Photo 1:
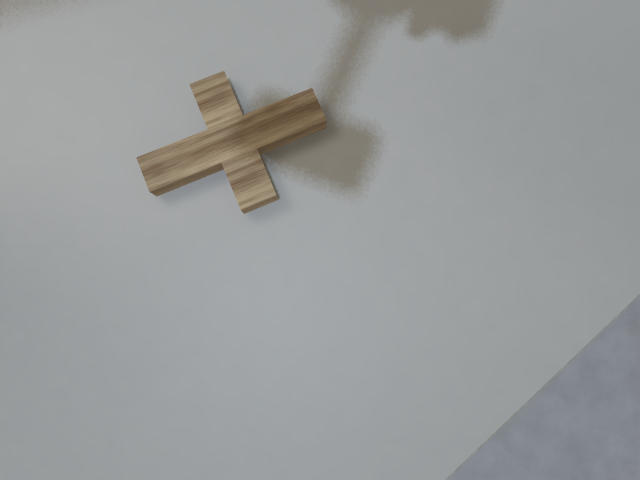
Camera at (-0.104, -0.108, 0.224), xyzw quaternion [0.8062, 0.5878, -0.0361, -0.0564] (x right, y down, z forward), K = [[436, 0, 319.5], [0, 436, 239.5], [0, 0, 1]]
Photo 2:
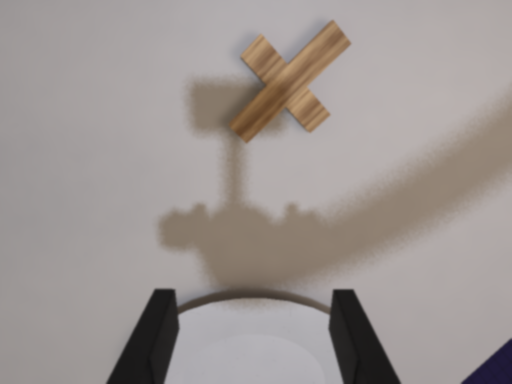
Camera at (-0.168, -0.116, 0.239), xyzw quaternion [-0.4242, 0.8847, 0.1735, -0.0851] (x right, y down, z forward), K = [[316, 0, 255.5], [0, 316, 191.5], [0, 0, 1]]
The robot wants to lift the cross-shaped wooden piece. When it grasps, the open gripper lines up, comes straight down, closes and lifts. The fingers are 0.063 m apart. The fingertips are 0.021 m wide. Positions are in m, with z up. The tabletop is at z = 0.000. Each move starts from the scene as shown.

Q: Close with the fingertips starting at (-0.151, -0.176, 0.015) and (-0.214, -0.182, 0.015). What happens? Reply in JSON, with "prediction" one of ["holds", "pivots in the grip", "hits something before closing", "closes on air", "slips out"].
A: {"prediction": "closes on air"}

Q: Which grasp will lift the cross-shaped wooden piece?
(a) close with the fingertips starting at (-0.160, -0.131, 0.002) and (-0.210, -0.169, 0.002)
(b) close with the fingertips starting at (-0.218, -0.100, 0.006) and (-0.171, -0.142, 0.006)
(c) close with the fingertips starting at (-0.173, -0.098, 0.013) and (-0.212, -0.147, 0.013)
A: (b)

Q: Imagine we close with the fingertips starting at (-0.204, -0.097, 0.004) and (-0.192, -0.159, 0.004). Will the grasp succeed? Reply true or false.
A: false

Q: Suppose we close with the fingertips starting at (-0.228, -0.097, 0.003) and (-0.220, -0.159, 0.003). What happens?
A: It's held firmly, and lifts cleanly.
